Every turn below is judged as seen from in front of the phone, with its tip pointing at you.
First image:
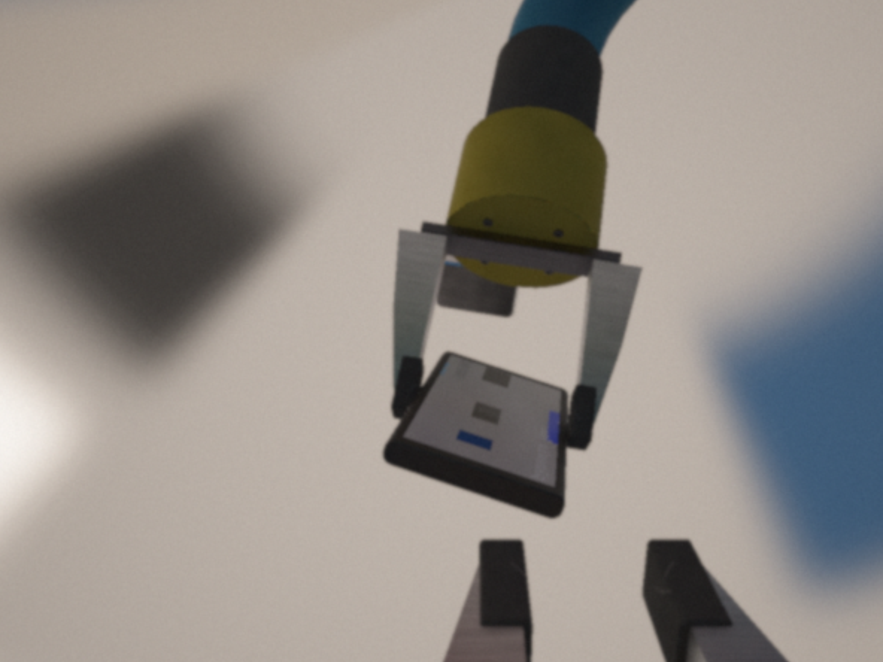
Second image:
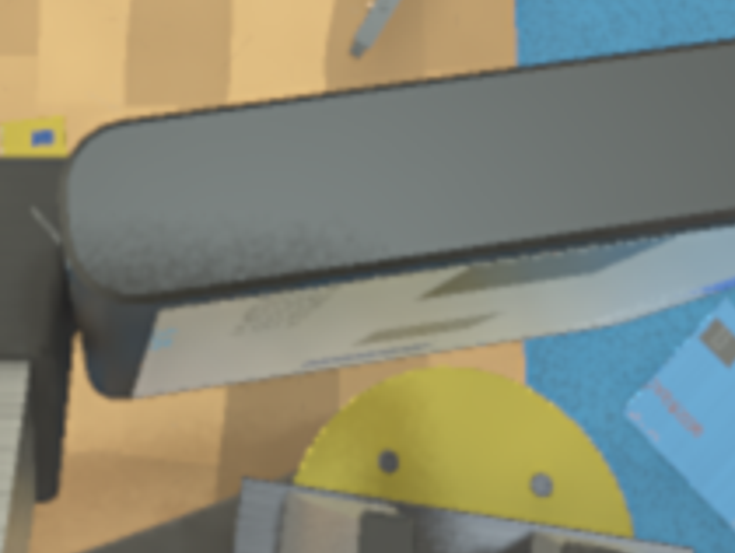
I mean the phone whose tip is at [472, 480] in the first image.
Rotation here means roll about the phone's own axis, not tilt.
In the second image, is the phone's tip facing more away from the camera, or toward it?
Away
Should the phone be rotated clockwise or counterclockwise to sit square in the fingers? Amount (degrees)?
8.2 deg counterclockwise
